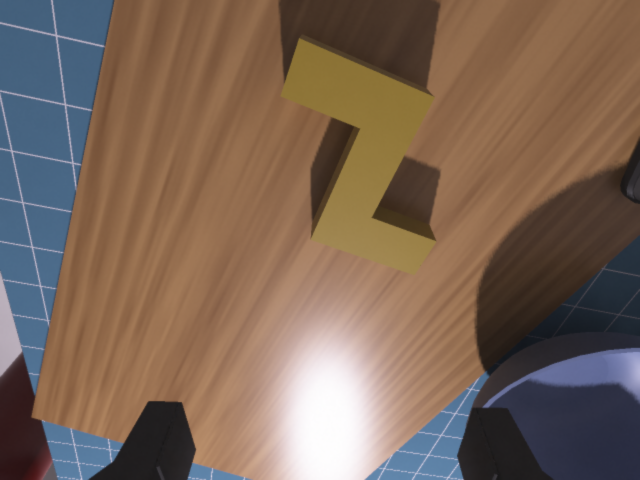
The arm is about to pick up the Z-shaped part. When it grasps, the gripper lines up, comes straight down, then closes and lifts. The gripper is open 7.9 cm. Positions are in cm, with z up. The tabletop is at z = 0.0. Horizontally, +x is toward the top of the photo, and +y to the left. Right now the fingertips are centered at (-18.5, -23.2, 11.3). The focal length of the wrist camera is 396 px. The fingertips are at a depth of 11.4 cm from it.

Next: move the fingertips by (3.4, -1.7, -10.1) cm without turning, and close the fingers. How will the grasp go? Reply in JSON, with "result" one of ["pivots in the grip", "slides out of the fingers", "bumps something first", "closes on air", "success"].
{"result": "success"}

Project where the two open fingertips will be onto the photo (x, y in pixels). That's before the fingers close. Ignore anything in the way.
(279, 178) and (453, 179)

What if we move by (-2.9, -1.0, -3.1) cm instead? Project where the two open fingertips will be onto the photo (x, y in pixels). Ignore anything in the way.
(252, 397) and (454, 401)

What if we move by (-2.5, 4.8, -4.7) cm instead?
(121, 357) and (306, 360)

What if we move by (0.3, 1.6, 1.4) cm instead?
(110, 469) and (420, 476)

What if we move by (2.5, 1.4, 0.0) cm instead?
(118, 369) and (428, 374)
